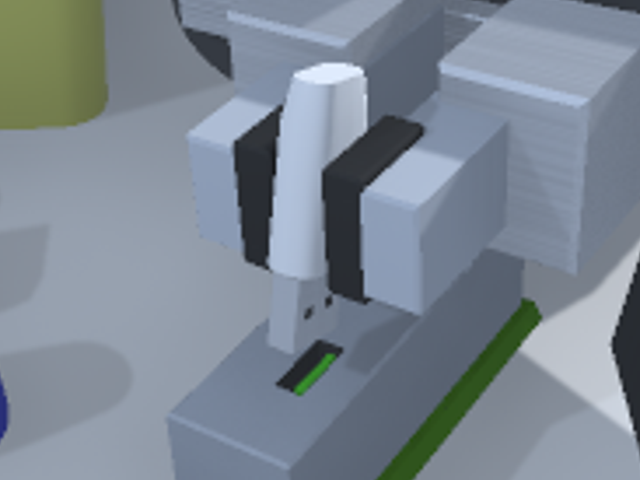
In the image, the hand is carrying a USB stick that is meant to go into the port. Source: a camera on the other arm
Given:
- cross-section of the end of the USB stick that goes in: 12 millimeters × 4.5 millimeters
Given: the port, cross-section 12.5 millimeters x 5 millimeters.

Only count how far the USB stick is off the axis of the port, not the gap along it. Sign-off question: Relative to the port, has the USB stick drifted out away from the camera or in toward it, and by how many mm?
In toward the camera, 3 mm
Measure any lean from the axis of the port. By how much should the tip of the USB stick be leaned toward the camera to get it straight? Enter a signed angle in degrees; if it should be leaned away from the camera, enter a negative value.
-13°
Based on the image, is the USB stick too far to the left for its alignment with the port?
Yes
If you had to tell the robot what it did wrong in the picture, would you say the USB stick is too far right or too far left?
I'd say it's too far left.
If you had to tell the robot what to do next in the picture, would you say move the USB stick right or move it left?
I'd say move it right.
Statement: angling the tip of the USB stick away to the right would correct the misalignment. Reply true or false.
true
